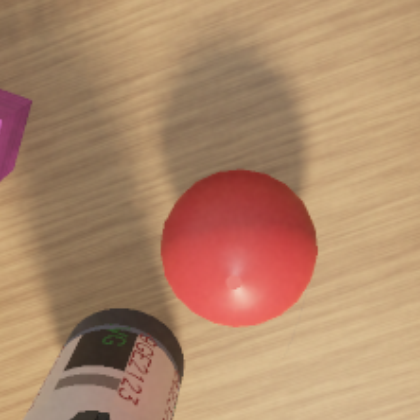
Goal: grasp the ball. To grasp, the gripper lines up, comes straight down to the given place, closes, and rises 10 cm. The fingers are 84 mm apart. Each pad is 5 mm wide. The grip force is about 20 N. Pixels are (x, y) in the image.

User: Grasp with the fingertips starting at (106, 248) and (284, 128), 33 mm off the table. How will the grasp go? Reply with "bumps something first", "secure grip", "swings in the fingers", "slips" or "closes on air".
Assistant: slips
